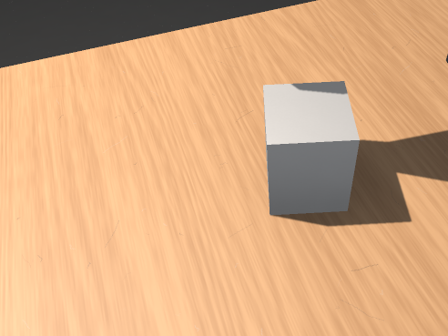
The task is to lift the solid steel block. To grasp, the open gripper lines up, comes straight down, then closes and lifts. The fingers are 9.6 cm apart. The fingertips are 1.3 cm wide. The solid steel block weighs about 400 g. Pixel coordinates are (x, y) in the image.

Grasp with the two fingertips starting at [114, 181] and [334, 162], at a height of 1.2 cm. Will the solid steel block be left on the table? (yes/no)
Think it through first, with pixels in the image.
Way in: a finger hits the solid steel block at [354, 121].
Answer: yes
